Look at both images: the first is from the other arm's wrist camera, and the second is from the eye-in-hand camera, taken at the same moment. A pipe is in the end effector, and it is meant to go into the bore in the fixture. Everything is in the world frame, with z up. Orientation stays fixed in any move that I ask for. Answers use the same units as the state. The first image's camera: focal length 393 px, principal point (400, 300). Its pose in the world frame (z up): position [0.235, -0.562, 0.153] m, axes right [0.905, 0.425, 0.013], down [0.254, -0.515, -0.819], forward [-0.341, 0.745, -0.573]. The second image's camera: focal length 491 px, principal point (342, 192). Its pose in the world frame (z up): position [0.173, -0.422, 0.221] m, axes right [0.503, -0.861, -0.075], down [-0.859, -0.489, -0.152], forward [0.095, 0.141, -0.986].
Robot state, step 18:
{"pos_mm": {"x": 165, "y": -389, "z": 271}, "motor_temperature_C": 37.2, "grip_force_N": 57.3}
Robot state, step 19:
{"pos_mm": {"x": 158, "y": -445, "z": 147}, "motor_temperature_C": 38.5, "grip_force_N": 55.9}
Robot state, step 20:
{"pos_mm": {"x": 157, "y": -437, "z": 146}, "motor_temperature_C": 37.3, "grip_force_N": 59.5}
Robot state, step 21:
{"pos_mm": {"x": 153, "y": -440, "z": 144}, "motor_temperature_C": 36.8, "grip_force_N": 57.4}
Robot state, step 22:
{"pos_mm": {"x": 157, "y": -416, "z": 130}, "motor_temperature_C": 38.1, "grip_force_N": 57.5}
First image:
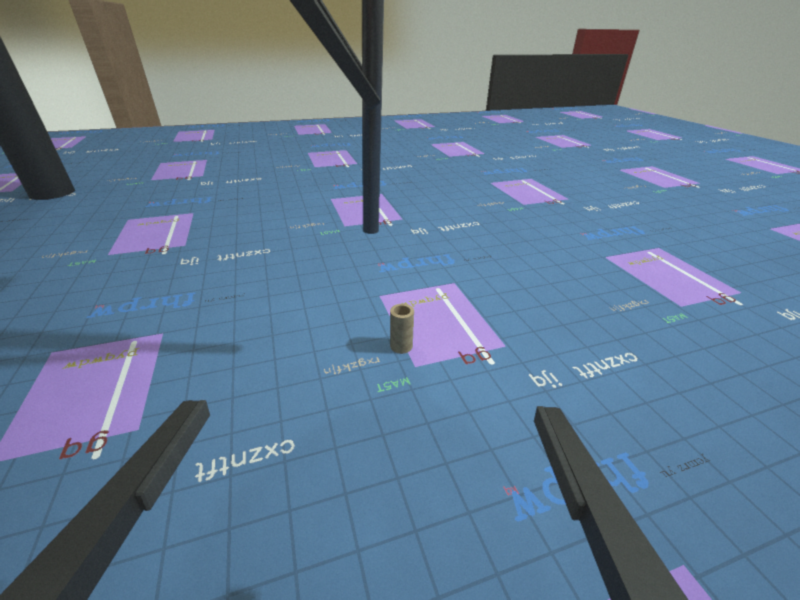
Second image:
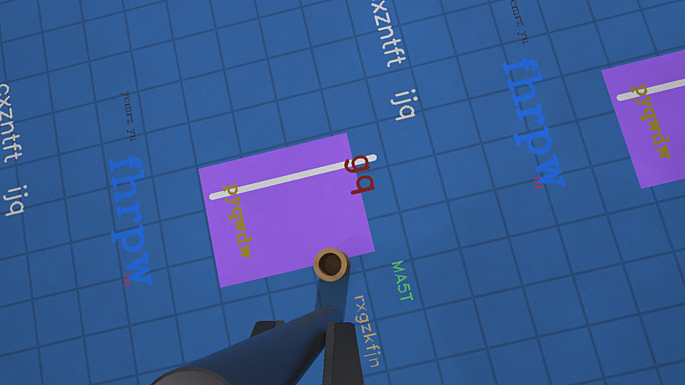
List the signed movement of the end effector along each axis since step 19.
{"x": -1, "y": 29, "z": -17}
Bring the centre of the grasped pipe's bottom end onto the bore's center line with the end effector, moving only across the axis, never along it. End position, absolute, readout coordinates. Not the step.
{"x": 168, "y": -404, "z": 130}
